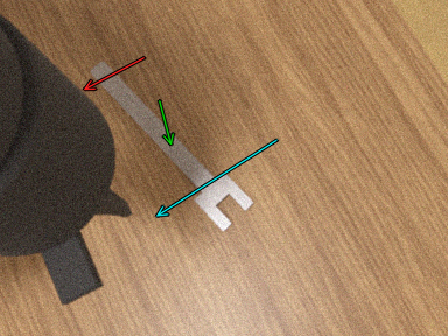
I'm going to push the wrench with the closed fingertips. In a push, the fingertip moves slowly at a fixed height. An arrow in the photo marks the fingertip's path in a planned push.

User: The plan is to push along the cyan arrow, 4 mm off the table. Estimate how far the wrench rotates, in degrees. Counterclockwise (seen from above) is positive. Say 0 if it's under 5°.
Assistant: -36

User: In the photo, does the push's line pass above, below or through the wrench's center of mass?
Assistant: Below it

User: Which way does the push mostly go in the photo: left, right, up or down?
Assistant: left
